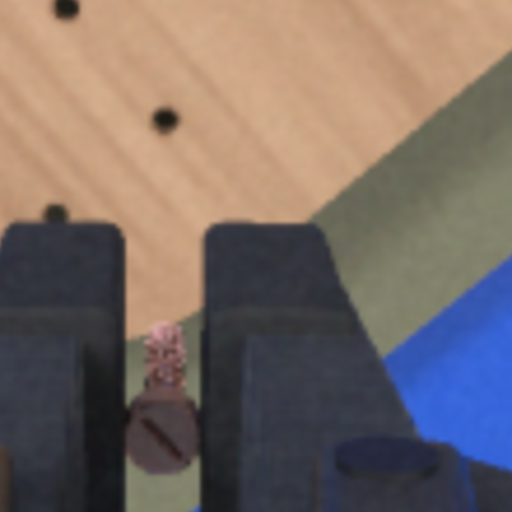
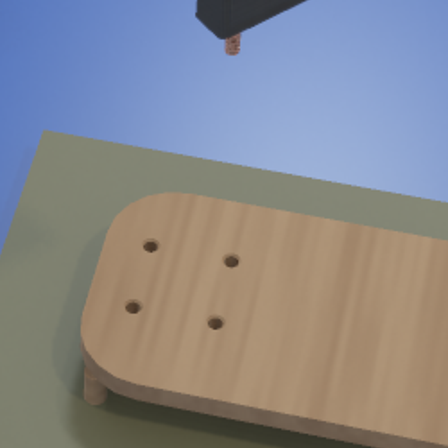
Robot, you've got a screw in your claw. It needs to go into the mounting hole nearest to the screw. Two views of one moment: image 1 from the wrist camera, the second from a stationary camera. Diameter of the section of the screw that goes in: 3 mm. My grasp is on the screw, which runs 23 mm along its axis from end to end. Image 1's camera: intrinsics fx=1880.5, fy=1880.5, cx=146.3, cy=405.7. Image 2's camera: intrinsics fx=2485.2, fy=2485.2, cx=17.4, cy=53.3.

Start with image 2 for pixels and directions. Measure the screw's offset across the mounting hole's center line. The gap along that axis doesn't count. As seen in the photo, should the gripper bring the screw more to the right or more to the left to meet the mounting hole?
It should bring it more to the right.
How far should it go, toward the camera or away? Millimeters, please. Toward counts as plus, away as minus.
-1.6 mm
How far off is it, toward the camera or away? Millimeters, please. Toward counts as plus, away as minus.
+1.6 mm
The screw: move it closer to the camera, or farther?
Farther
